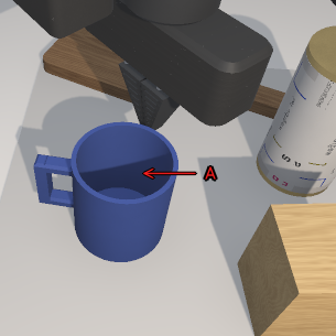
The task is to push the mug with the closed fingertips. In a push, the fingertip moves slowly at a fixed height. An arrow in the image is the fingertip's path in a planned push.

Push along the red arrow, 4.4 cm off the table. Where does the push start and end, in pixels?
From (195, 173) to (144, 173)

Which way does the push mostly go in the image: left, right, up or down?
left

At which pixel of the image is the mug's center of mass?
(113, 197)

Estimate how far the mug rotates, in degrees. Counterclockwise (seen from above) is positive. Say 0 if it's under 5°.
20
